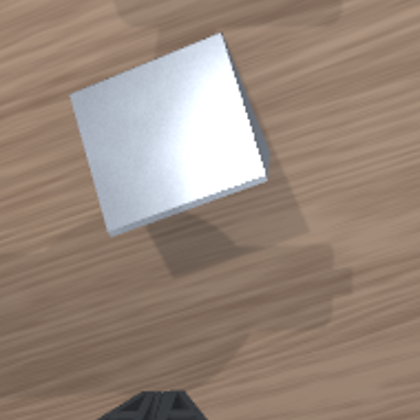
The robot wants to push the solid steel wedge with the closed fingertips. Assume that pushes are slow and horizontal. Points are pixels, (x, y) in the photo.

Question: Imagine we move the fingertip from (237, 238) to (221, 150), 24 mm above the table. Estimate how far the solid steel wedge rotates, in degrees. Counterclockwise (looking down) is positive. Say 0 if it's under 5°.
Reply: 31
